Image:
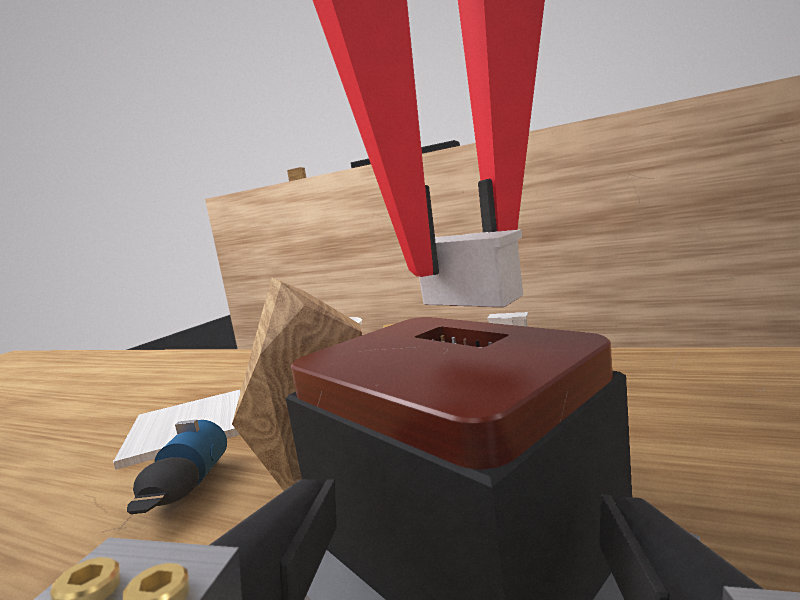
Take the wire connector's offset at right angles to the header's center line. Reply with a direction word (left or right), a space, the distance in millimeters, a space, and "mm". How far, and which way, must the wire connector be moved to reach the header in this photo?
left 4.3 mm
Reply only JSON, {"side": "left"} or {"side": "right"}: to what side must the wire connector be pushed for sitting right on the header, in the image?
{"side": "left"}
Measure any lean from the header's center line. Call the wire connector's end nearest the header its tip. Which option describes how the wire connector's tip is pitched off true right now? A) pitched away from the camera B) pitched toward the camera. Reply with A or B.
A
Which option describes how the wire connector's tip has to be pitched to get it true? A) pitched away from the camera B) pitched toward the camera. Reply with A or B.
B
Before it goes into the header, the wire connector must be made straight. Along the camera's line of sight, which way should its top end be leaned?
Away from the camera
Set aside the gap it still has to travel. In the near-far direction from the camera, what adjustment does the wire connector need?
Move it farther from the camera.
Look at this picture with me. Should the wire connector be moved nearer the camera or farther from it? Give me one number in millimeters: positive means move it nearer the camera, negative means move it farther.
-4.0 mm
